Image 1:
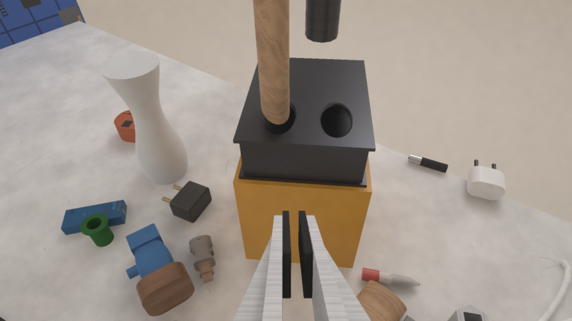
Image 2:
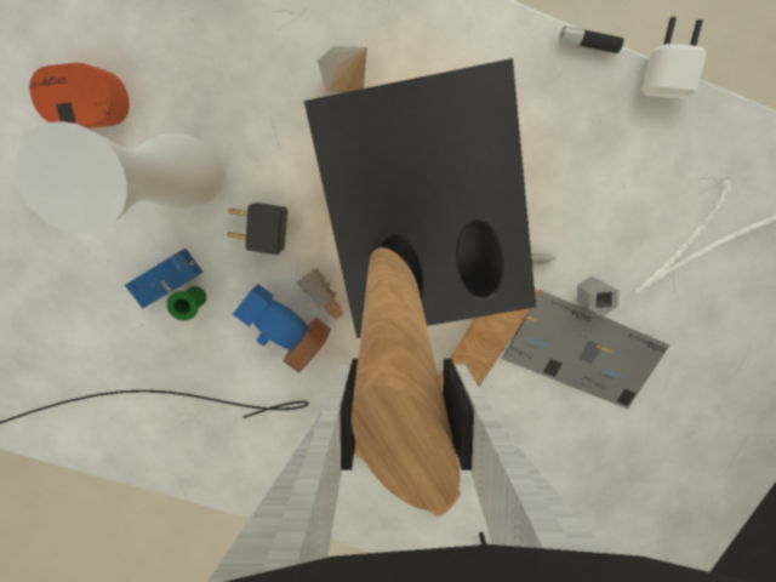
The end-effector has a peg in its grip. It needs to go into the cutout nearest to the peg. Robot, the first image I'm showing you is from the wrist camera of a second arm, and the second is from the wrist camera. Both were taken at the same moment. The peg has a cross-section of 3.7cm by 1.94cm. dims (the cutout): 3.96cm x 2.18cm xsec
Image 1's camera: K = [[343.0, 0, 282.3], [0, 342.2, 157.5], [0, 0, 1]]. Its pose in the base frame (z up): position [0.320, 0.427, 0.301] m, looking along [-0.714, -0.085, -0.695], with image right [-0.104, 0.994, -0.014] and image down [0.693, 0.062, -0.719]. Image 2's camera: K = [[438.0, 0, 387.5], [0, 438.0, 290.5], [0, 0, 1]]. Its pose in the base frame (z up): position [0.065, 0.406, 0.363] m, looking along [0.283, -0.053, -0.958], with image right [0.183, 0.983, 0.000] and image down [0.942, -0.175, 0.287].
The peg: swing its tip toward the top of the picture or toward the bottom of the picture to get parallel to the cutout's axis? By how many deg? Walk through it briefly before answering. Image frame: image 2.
Tip at x=394, y=282
50 mm back along its center line: x=397, y=322
If it were straight, that would be at x=396, y=317
The difference has a component of 5.1 px toward the bottom of the picture
At about 2.48 px/mm, that's 5.1 / 2.48 = 2.1 mm
Its back end leans asin(2.1 / 50) = 2° that way, so its tip points toward the top of the picture
Final answer: Down, 2°

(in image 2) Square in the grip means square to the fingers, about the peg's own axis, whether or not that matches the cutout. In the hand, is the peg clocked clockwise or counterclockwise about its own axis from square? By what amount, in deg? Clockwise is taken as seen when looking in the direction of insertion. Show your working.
Across its tip, its midline runs from x=377, y=290 to x=412, y=273
Square in the fingers, that would run from x=374, y=282 to x=414, y=282
So it's rolled about 28° counterclockwise
Final answer: Counterclockwise, 28°

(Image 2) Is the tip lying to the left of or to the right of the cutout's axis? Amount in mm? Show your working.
Tip at x=394, y=282, cutout at x=400, y=275
Gap along the axis ≈ 7.7 mm
Pushed straight in, it lands at x=394, y=278
Its miss has a component of 6.3 px left
Scale that way ≈ 1.99 px/mm
Offset = 6.3 / 1.99 = 3.2 mm
Final answer: Left, 3.2 mm

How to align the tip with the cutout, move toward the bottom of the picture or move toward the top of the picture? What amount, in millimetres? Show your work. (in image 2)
Tip at x=394, y=282, cutout at x=400, y=275
Gap along the axis ≈ 7.7 mm
Pushed straight in, it lands at x=394, y=278
Its miss has a component of 2.3 px toward the bottom of the picture
Scale that way ≈ 1.92 px/mm
Offset = 2.3 / 1.92 = 1.2 mm
Final answer: Up, 1.2 mm

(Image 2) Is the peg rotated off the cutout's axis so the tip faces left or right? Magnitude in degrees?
Left, 1°

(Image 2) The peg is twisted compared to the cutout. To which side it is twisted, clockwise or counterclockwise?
Counterclockwise

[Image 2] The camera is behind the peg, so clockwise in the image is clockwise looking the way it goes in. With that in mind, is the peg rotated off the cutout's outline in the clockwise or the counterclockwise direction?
It's rotated off in the counterclockwise direction.
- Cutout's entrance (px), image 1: x=280, y=116
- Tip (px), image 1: x=275, y=107
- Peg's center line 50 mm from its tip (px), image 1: x=272, y=42
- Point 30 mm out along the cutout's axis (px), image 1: x=279, y=79
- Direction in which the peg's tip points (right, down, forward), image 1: [0.02, 0.69, 0.72]
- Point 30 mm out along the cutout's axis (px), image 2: x=402, y=293
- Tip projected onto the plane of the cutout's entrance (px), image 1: x=275, y=116
